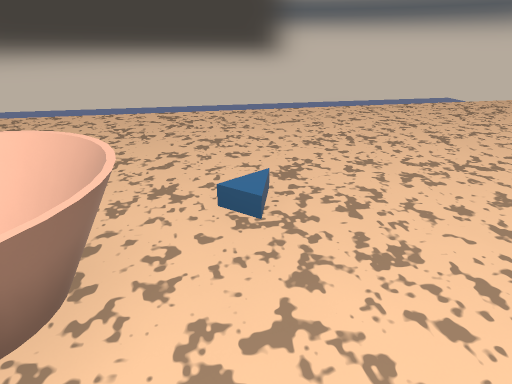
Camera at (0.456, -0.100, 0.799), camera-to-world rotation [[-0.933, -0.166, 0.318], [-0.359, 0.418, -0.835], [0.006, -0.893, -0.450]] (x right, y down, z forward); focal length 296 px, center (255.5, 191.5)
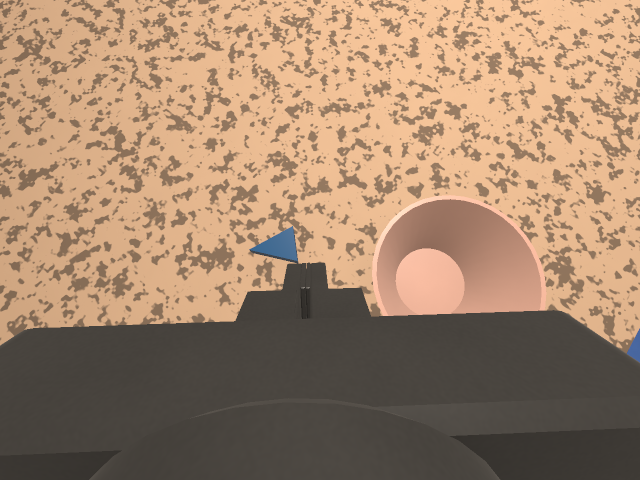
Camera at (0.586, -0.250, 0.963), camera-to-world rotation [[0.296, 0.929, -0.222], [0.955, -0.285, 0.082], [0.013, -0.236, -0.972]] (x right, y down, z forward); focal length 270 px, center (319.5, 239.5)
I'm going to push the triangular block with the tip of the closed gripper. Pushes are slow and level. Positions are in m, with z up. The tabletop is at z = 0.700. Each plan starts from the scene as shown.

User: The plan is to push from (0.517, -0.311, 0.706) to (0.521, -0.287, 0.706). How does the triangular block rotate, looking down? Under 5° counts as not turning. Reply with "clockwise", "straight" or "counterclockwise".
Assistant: straight

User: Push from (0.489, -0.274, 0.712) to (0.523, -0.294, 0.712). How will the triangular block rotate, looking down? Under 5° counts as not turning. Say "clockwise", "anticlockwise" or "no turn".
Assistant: anticlockwise

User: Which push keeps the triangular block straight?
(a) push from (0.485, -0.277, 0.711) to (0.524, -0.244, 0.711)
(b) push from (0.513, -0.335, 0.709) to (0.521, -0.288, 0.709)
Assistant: (b)

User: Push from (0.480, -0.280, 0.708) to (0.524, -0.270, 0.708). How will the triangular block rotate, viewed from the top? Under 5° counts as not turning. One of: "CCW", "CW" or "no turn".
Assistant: CCW

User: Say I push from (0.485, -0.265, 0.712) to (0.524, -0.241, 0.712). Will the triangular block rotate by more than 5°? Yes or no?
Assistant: Yes

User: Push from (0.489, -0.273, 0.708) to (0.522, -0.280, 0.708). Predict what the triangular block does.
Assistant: It slides, and turns counterclockwise by about 50° (seen from above).

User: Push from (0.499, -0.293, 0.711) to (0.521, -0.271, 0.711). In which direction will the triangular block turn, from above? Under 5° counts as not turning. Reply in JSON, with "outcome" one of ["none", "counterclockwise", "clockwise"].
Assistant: {"outcome": "counterclockwise"}

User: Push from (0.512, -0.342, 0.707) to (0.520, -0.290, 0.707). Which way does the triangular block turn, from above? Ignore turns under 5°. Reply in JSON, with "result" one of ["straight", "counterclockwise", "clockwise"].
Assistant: {"result": "straight"}
